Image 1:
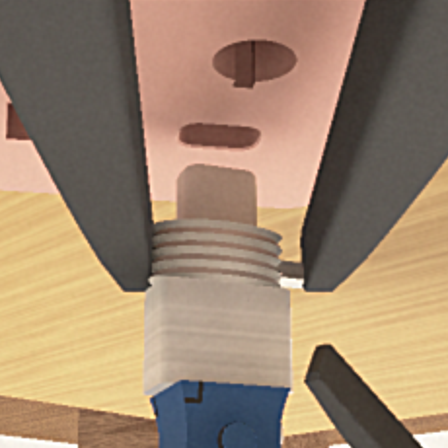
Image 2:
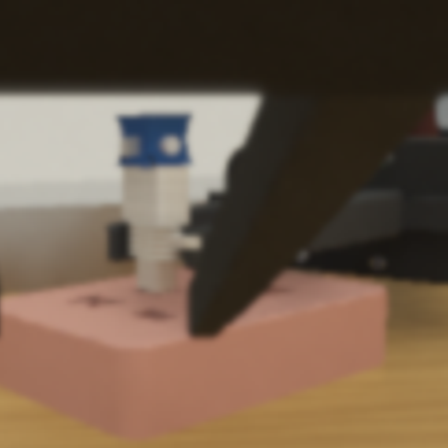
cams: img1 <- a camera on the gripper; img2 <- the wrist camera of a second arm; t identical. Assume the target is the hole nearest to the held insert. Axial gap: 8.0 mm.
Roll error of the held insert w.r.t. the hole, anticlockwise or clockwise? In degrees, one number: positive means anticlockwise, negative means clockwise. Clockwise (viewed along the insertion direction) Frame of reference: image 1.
-10
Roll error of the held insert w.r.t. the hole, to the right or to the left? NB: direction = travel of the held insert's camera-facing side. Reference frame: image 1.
right
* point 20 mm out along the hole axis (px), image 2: (153, 250)
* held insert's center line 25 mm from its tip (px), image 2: (154, 207)
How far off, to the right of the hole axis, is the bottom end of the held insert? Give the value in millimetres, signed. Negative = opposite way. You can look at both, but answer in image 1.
-0.5
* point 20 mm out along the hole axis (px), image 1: (220, 245)
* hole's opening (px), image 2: (154, 314)
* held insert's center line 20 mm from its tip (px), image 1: (217, 287)
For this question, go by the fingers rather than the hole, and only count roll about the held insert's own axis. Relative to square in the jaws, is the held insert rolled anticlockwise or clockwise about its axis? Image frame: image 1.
clockwise
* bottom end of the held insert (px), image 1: (216, 175)
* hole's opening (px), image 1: (219, 137)
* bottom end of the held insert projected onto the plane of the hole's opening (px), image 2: (156, 313)
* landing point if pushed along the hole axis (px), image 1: (216, 133)
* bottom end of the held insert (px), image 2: (156, 288)
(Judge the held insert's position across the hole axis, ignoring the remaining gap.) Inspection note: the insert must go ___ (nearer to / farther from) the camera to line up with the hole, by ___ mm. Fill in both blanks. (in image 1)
Farther from, 1.6 mm
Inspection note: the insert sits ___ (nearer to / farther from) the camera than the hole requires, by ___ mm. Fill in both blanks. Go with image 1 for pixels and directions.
Nearer to, 1.6 mm
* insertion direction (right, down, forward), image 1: [0.00, -0.95, 0.32]
